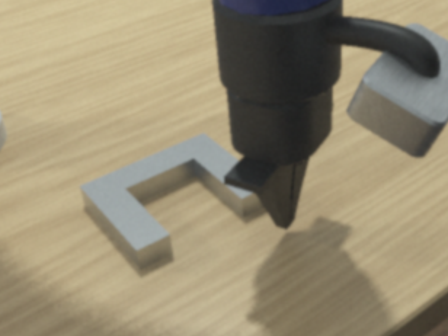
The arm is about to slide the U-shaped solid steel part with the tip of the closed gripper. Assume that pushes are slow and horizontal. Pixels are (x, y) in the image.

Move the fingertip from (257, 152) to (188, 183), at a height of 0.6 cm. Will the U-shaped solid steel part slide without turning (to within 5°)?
Yes.
